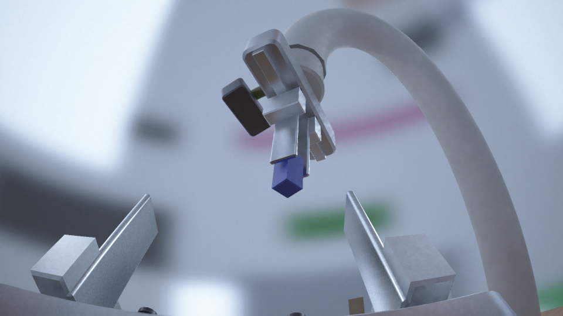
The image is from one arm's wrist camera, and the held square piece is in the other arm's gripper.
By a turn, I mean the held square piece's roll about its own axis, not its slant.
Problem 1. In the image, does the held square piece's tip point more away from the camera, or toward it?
Toward

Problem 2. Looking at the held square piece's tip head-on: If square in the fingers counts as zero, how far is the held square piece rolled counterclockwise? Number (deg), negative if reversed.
21
